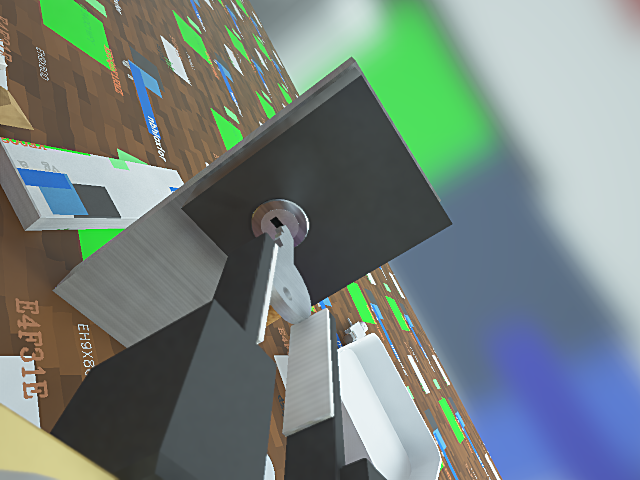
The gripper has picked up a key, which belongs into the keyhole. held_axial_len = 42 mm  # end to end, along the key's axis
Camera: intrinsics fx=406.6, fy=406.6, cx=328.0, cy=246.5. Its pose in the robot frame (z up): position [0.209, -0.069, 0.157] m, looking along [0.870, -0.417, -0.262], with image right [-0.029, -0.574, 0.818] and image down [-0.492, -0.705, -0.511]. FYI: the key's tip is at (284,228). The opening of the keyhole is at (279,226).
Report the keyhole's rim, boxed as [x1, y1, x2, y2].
[269, 216, 289, 236]

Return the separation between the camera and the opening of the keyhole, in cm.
14.3 cm

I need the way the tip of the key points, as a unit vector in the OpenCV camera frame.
[-0.08, -0.48, 0.87]

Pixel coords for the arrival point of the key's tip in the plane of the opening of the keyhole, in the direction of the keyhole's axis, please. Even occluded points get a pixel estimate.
(285,217)

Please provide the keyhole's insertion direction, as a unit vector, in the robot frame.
[1.00, 0.00, 0.00]

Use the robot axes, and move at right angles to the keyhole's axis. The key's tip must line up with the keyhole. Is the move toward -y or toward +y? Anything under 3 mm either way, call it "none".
none

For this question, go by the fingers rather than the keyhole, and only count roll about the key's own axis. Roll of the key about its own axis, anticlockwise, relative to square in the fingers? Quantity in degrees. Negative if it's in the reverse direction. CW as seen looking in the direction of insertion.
0.0

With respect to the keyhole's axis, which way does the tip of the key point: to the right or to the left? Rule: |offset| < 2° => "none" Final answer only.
left

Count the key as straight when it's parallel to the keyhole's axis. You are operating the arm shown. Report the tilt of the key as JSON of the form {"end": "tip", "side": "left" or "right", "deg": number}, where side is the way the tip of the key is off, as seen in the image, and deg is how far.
{"end": "tip", "side": "left", "deg": 2.9}

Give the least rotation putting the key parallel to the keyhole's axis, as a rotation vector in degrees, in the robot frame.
[0, -3, -1]

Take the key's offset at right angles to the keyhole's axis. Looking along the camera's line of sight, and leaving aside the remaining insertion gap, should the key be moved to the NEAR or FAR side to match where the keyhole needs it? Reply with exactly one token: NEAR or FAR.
FAR

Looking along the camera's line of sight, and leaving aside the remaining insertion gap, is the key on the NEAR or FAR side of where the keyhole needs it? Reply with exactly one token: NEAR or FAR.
NEAR

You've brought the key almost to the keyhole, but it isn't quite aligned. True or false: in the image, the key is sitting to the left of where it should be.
False

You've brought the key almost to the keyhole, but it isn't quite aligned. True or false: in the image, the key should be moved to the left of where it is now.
True
